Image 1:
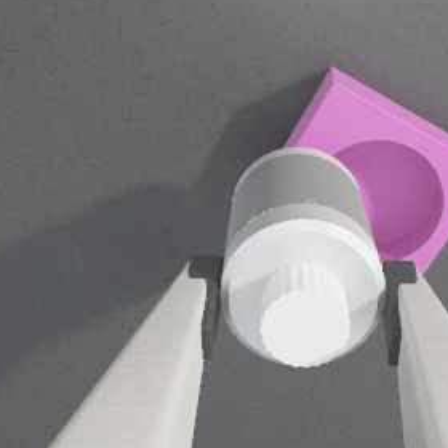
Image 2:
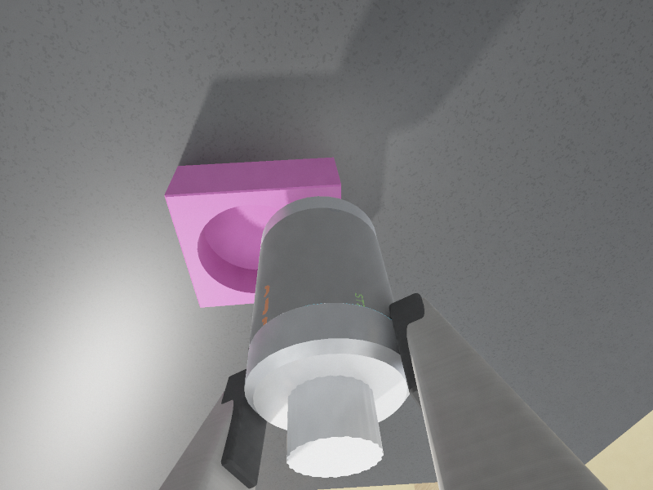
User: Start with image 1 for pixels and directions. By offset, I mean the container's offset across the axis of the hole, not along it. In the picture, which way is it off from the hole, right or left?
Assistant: left
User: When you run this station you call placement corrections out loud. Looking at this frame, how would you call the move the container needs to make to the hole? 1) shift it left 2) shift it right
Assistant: 2
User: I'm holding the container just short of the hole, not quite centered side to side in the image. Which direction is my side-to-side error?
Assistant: Leftward.
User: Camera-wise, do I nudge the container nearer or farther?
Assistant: farther
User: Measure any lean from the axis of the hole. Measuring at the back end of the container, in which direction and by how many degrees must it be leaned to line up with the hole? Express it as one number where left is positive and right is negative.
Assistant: +3°
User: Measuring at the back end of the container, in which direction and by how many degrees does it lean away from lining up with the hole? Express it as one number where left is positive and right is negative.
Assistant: -3°
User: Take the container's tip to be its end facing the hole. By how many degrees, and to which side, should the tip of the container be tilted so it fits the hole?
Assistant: 3° to the right
